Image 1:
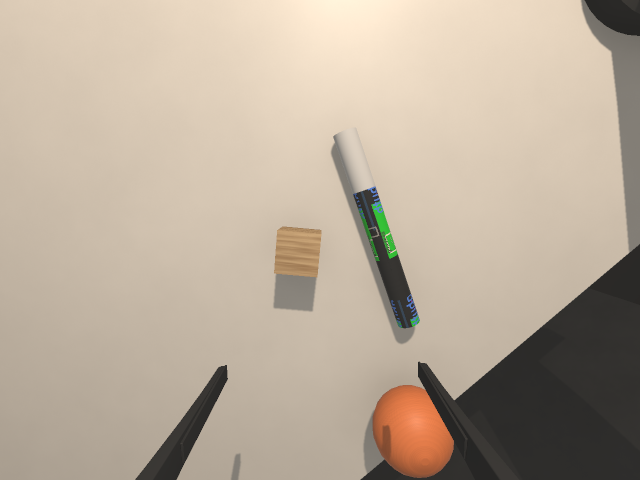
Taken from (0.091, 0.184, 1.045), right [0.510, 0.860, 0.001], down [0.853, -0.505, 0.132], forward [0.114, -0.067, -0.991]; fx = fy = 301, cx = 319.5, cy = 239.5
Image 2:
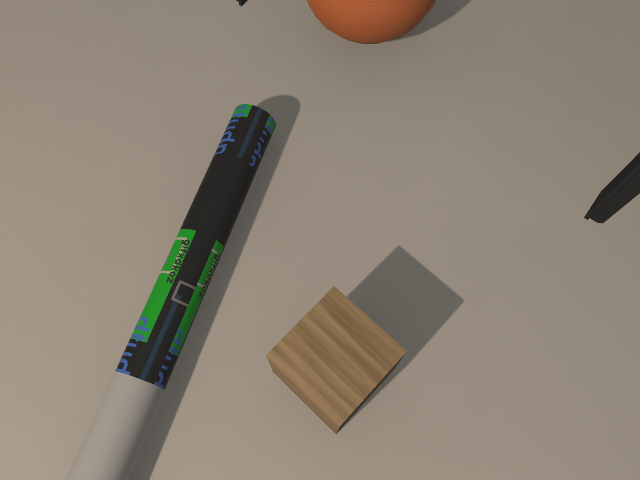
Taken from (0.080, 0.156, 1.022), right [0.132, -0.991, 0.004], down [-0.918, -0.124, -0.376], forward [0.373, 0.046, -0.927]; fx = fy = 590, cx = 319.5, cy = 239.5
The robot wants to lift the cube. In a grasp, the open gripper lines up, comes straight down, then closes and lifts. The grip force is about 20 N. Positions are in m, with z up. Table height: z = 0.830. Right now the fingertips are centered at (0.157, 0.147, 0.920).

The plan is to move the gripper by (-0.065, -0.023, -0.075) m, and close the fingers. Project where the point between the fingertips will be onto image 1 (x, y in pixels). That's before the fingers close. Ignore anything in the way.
(243, 247)

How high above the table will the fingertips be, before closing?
0.015 m

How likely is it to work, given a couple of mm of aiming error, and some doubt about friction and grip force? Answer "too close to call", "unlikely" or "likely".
unlikely
